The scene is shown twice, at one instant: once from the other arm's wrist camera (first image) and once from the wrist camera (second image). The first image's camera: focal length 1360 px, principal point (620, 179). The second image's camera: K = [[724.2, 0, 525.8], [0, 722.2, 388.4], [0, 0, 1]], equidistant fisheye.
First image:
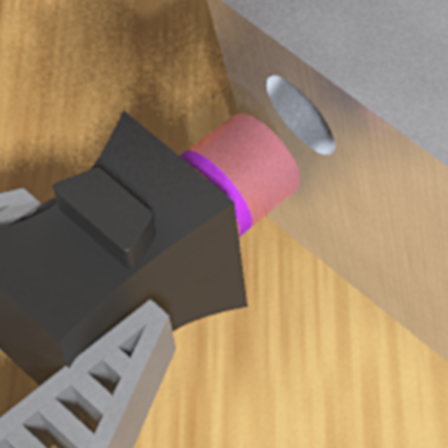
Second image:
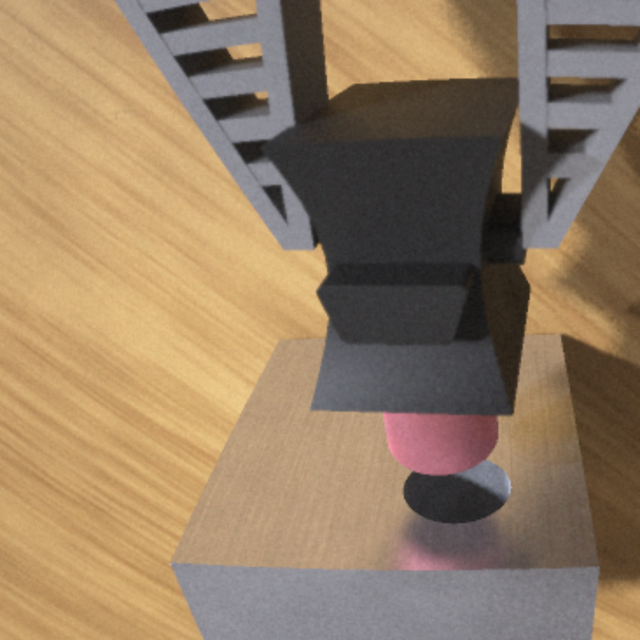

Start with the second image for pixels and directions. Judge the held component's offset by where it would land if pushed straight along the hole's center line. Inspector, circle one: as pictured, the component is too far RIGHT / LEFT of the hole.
Left
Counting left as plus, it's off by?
1.7 mm
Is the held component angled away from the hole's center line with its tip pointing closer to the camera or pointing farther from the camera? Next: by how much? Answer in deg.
Farther, 2.4°
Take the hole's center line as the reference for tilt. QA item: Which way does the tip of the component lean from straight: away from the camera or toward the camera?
The tip leans 2.4° away from the camera.
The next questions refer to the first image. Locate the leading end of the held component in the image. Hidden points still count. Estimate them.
(267, 151)
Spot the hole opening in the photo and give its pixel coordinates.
(300, 115)
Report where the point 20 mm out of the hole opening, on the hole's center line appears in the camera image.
(219, 179)
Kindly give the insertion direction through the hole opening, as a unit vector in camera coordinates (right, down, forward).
[0.63, -0.61, 0.48]
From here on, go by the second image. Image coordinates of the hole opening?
(456, 487)
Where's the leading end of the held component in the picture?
(443, 440)
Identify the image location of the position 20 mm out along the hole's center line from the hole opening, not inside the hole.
(450, 388)
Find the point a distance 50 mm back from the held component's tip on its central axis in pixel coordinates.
(415, 136)
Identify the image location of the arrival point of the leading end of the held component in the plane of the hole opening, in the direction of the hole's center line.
(446, 487)
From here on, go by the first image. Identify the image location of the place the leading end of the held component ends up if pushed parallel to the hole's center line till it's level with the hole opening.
(306, 120)
